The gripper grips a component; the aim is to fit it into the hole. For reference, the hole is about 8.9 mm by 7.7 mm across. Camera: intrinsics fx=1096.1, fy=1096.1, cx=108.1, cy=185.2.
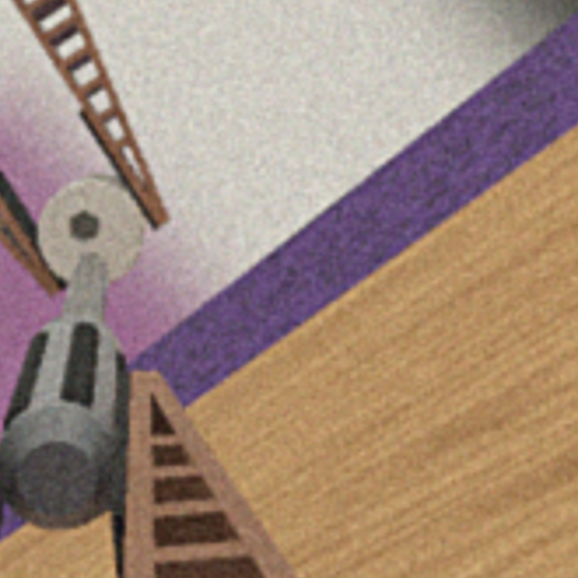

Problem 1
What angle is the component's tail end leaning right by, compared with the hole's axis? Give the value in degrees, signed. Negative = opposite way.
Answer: 2

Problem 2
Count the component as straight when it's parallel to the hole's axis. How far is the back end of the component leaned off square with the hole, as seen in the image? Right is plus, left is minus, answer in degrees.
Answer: 2°

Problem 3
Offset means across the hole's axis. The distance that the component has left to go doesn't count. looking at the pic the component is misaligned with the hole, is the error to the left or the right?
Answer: to the right

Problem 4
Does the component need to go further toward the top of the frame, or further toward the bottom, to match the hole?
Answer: Further toward the top

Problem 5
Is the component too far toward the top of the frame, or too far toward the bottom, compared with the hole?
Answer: Too far toward the bottom

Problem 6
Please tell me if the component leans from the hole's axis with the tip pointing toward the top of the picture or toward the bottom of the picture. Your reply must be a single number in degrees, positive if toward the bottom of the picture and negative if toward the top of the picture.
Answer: -4

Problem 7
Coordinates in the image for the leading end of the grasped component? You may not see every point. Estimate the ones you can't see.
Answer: (91, 267)

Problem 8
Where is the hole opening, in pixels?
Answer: (84, 227)

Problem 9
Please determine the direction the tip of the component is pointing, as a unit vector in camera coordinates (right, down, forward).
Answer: [0.02, -0.11, 0.99]

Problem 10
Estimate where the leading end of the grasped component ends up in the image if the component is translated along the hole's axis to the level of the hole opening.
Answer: (96, 255)

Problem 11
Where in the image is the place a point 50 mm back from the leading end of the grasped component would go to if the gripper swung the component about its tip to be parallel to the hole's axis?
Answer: (75, 302)
